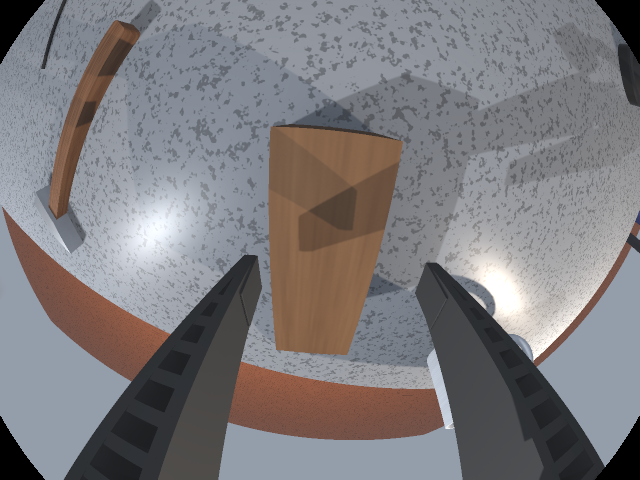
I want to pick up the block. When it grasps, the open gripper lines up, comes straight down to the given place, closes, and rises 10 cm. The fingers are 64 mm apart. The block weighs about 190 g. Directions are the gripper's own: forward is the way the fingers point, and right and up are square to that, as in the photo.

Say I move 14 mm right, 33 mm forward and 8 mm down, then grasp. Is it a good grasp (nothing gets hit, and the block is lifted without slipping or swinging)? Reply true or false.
false

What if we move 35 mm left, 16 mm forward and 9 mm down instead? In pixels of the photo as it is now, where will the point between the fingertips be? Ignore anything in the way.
(263, 265)

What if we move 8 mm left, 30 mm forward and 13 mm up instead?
(323, 212)
